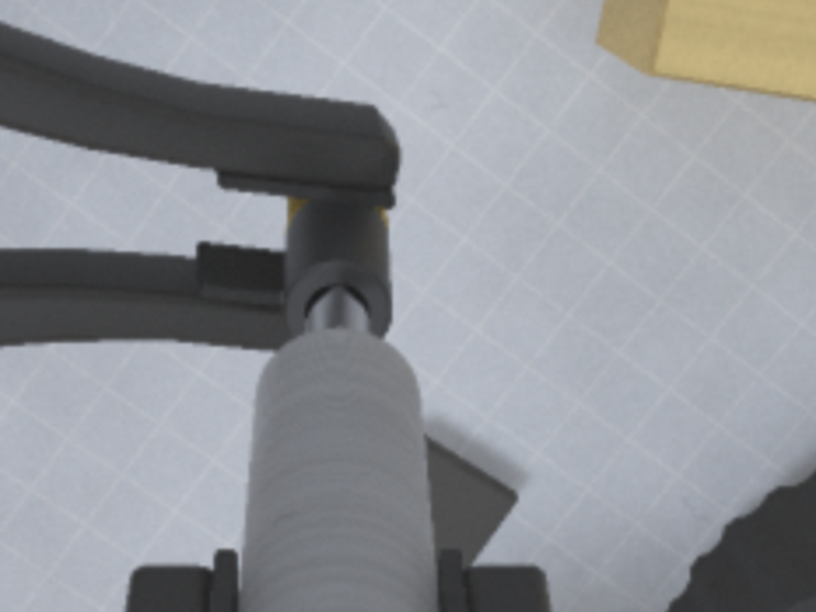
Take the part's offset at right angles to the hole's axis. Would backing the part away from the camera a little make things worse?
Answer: No

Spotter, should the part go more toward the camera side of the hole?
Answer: No

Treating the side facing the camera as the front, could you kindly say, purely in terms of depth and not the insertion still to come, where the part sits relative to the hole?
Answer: In front of it

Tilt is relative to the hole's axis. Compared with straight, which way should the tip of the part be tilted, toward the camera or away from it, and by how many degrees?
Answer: Toward the camera, 2.3°

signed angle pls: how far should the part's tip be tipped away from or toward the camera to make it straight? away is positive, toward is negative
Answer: -2.3°
